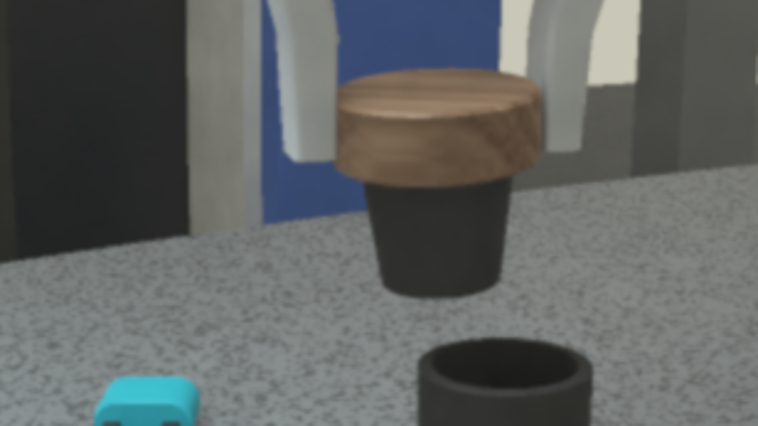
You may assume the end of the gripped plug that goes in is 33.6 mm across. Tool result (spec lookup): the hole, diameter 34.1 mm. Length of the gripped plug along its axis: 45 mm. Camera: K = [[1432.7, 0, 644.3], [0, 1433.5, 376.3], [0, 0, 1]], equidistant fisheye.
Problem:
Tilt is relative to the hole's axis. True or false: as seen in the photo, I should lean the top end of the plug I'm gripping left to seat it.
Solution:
False
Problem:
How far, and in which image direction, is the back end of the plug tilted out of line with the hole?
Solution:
3° to the left
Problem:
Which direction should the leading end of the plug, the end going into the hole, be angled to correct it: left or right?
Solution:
left
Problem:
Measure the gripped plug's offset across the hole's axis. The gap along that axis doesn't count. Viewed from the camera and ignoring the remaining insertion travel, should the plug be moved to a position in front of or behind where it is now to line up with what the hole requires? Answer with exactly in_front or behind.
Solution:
in_front
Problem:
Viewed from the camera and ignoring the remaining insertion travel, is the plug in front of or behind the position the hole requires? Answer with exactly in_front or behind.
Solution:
behind
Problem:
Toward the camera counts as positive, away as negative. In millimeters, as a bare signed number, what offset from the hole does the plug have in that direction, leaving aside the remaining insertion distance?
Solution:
-7.5
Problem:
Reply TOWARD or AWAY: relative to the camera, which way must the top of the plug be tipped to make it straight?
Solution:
AWAY
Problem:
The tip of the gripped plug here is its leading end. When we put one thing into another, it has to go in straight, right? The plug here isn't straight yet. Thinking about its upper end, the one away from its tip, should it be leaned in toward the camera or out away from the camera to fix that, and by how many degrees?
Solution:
Out away from the camera, 4 degrees.
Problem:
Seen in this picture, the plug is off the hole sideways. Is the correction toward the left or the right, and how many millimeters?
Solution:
Toward the right, 15.2 mm
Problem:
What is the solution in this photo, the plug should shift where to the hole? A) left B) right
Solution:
B
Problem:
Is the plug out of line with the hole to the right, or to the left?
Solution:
left
